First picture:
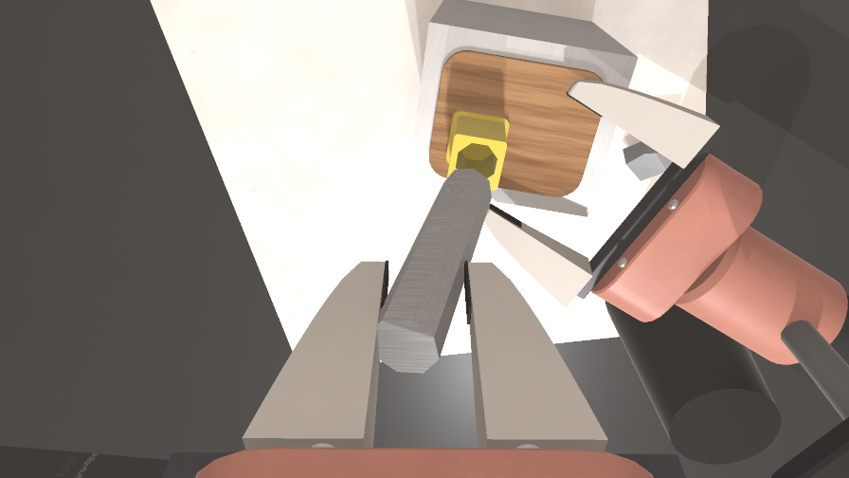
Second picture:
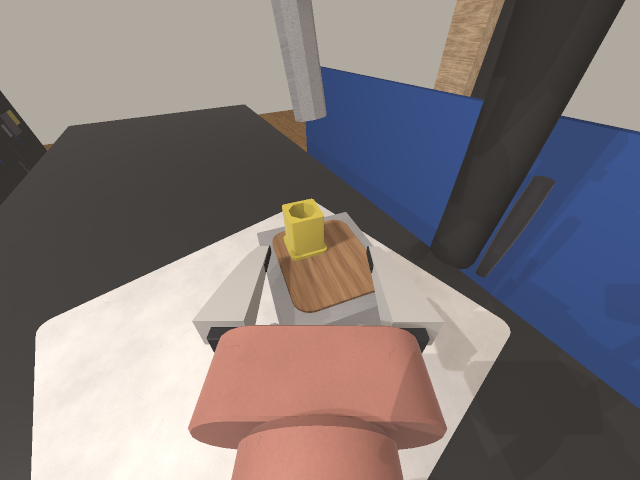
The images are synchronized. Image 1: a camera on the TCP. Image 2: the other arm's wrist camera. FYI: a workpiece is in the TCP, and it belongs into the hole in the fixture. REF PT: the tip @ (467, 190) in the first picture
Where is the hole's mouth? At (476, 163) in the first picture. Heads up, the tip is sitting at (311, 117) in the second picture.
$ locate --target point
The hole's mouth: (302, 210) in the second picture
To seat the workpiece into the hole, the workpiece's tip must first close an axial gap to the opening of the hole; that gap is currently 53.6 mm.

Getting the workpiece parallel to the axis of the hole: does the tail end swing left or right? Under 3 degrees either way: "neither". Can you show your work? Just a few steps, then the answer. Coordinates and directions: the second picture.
Tip at (311, 117)
30 mm back along its center line: (299, 45)
If it were straight, that would be at (308, 44)
The difference has a component of 9.8 px left
At about 2.23 px/mm, that's 9.8 / 2.23 = 4.4 mm
Its tail end leans asin(4.4 / 30) = 8° that way, so its tip points right
=> right
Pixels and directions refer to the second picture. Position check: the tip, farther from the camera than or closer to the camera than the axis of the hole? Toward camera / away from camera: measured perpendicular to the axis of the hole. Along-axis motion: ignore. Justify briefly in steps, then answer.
The second picture: tip at (311, 117), hole at (302, 210)
The first picture: tip at (467, 190), hole at (476, 163)
Let g be the gap along the axis, d the offset away from the second picture's camera, and s the offset to the right in the second picture
s ≈ 7.9 mm
In the second picture it looks 48.0 mm out along the axis: 0.83 g + 0.56 d - 0.02 s = 48.0
In the first picture it looks -2.7 mm across the axis (right is positive): -0.9 d + 0.44 s = -2.7
Solving: g = 53.4 mm, d = 6.9 mm
=> farther
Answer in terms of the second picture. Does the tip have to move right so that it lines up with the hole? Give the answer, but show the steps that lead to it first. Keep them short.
Tip at (311, 117), hole at (302, 210)
Gap along the axis ≈ 53.6 mm
Pushed straight in, it lands at (314, 204)
Its miss has a component of 11.9 px right
Scale that way ≈ 1.5 px/mm
Offset = 11.9 / 1.5 = 7.9 mm
=> no
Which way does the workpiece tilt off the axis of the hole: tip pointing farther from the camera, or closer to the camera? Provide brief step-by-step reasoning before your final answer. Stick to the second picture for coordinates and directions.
If it were straight, the workpiece would be seen about 76° from end-on
It's seen about 82° from end-on
Its tail end leans 82 - 76 = 6° farther from the camera, so its tip points closer to the camera
=> closer
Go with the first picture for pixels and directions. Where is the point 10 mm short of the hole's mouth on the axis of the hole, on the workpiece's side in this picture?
(476, 171)
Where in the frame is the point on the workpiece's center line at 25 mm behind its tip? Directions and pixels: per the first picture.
(451, 228)
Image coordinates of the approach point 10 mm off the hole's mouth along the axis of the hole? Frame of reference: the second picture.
(301, 197)
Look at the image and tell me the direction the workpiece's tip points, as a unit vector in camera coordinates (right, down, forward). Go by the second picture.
[0.16, 0.80, 0.58]
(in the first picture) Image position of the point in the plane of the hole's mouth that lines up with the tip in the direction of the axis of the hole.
(470, 140)
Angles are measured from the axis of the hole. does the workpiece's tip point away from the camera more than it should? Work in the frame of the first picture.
no
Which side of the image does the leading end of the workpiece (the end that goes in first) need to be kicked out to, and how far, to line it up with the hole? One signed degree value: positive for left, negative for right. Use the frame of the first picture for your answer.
9°
